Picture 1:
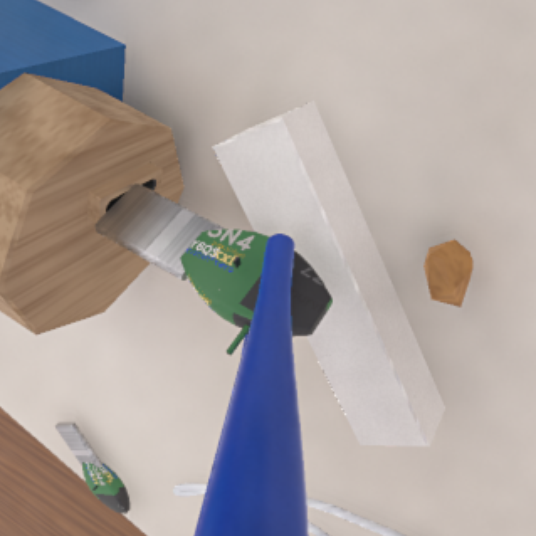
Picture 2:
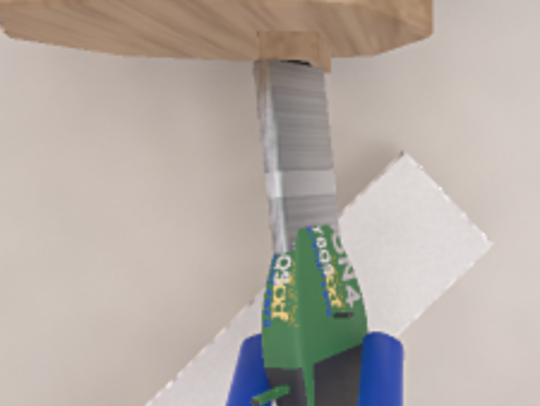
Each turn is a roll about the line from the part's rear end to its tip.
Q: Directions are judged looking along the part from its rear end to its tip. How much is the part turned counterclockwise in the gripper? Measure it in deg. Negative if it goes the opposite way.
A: 26.0

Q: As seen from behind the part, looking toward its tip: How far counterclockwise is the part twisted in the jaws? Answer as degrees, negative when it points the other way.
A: 26.0

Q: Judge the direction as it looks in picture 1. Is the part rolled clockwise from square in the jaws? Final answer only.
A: No

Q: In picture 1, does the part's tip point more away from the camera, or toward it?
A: Away
